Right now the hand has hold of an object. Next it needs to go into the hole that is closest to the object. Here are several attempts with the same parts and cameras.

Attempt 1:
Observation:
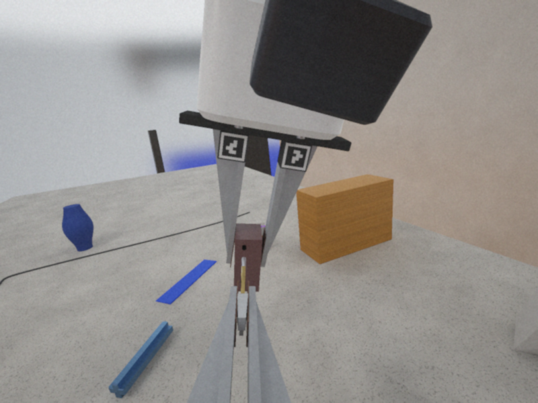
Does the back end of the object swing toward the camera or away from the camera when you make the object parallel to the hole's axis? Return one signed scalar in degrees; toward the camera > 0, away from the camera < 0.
0.0
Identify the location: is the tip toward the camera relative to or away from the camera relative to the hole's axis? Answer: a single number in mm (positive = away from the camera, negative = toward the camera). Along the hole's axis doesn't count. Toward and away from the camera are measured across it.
0.0

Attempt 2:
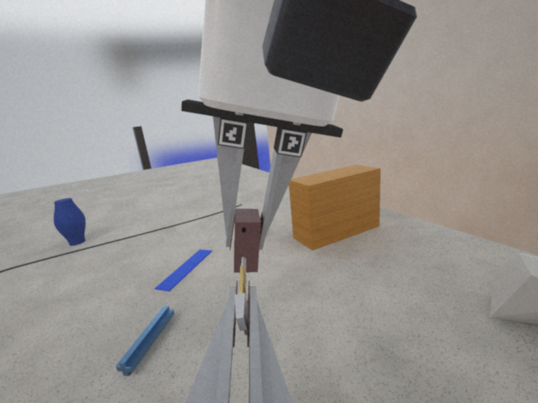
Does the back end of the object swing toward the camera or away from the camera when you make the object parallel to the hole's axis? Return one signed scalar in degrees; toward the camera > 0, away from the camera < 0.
-0.7
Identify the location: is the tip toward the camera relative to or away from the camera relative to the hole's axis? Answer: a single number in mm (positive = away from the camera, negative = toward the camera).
5.7

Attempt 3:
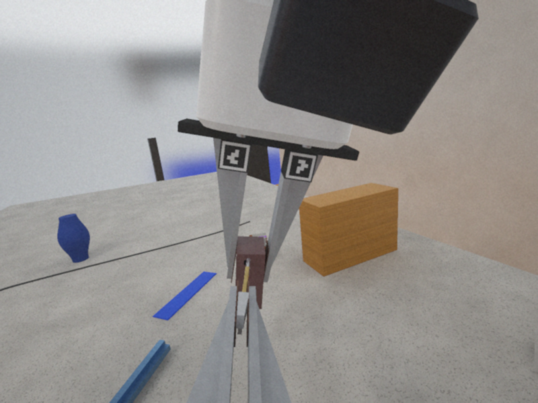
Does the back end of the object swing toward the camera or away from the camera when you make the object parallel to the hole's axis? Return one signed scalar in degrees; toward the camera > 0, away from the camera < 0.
-0.7
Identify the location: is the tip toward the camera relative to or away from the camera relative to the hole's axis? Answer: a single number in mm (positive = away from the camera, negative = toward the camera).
-2.3

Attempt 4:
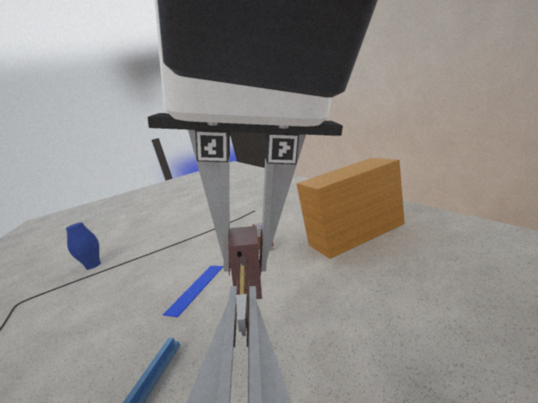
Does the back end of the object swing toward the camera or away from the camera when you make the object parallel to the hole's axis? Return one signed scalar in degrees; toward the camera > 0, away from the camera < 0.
0.9
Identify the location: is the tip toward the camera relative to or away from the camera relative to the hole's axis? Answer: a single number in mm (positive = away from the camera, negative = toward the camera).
2.8

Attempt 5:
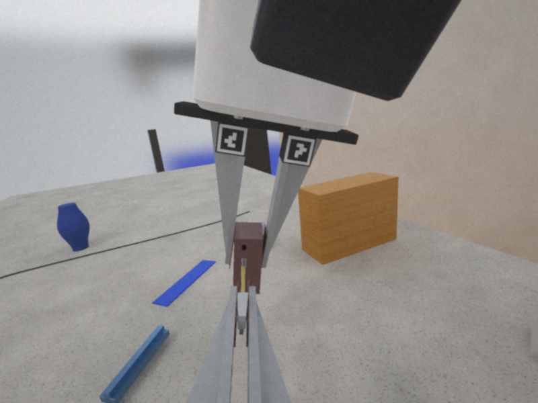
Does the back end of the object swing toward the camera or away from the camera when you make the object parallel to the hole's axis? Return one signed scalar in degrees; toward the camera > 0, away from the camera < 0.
-1.6
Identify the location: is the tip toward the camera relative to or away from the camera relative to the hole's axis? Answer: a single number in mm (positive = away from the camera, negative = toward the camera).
6.1

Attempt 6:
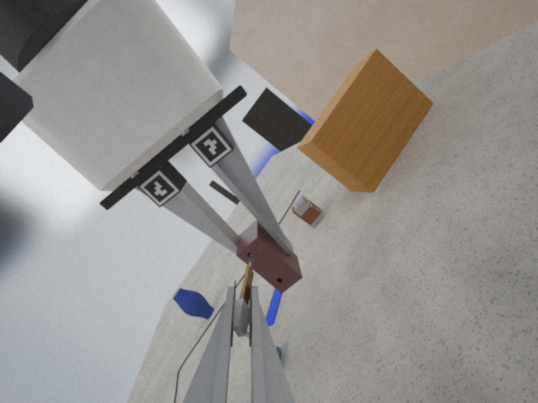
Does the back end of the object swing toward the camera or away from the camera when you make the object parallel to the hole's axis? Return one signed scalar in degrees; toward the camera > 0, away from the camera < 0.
6.9
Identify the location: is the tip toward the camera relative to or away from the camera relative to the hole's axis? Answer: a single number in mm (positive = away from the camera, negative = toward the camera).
-0.1
